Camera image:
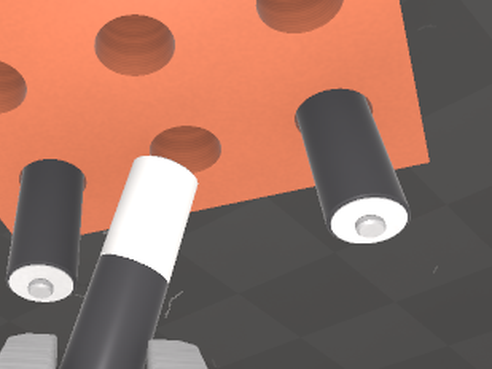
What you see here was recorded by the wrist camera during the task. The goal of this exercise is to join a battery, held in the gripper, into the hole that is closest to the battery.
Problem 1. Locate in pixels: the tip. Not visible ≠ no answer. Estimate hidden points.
(165, 171)
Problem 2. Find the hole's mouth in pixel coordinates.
(185, 150)
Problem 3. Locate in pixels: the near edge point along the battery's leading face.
(161, 156)
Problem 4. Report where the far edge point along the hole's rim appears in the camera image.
(186, 173)
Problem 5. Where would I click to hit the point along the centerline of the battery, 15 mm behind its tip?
(135, 264)
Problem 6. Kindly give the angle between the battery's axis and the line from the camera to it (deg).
67
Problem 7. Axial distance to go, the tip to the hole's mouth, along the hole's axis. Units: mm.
3.0 mm
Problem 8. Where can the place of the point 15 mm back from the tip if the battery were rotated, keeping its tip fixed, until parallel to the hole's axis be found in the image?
(170, 258)
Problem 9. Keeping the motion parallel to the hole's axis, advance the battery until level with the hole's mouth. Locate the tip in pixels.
(165, 156)
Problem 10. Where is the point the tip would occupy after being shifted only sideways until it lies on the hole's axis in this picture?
(186, 165)
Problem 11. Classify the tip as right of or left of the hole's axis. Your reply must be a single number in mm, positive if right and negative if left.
-3.3
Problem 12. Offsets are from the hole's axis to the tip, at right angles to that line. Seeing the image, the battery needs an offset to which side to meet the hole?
The right
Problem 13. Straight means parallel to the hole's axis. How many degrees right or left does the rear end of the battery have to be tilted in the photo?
20° right.
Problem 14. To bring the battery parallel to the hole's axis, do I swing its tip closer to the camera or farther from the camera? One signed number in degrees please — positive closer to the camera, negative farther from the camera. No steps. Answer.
-14
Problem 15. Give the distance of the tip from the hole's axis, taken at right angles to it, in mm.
3.5
